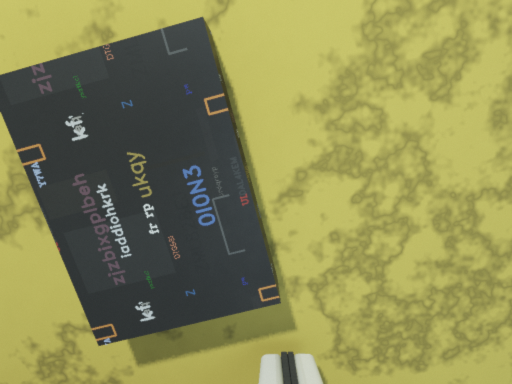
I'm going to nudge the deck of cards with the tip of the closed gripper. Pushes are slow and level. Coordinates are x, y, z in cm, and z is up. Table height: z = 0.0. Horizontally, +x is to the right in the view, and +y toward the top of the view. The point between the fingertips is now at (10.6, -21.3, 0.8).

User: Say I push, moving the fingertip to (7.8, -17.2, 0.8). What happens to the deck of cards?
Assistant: It slides along with almost no turn.

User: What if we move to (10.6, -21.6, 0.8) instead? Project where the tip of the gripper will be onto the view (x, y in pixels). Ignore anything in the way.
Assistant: (285, 373)
